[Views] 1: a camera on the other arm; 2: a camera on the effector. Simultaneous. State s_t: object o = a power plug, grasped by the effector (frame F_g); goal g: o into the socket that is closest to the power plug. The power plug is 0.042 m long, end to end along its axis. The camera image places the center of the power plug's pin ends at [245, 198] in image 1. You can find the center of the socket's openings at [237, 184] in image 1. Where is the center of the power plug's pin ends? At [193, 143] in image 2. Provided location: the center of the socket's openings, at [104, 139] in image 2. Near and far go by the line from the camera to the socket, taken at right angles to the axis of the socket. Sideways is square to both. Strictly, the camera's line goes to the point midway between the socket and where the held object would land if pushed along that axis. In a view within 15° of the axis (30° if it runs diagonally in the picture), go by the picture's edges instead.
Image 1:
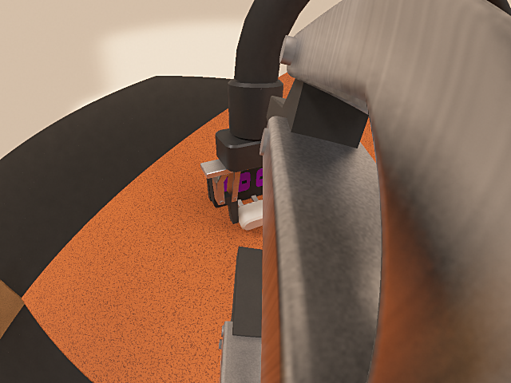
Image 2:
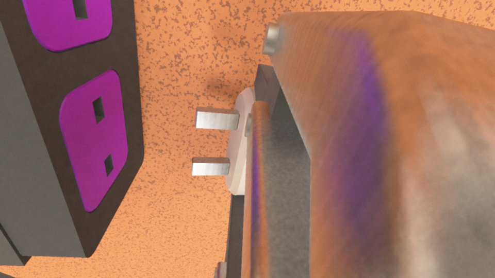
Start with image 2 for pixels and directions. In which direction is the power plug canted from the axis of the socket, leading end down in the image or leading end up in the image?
Down

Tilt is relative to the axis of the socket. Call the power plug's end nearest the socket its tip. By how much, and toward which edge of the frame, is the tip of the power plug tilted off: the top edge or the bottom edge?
5° toward the bottom edge

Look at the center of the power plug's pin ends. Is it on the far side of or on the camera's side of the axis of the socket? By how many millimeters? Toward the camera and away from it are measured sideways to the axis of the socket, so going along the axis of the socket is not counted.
Far side, 3.1 mm

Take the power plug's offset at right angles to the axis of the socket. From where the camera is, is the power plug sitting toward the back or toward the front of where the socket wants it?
back

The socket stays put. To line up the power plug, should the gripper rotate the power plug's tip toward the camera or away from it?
Rotate the tip 7° away from the camera.

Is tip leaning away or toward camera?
toward

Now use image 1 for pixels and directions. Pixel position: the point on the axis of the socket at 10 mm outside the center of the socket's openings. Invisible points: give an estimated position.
[239, 188]

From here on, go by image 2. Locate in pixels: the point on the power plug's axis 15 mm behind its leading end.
[232, 144]

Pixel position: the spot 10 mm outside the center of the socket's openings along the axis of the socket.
[136, 143]

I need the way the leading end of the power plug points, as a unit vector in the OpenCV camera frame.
[-0.96, -0.04, -0.29]

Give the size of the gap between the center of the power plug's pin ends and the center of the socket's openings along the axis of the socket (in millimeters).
28.7 mm

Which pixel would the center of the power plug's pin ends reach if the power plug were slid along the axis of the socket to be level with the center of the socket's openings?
[109, 133]

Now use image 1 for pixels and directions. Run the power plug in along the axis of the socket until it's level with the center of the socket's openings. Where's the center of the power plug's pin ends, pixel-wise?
[237, 186]

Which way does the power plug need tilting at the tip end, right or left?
Left

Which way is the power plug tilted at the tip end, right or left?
Right

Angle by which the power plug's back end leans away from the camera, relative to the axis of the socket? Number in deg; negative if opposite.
+8

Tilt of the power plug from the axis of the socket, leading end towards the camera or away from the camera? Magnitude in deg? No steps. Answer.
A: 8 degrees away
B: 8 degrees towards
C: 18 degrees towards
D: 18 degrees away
B

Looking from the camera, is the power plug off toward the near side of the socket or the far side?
Far side
